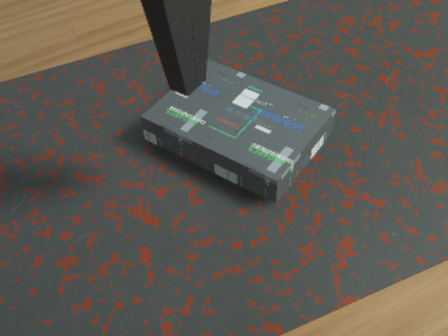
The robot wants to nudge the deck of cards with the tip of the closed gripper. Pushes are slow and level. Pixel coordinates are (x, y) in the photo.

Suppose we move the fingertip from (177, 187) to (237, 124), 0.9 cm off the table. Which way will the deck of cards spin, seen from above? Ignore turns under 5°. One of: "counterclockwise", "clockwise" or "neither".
neither
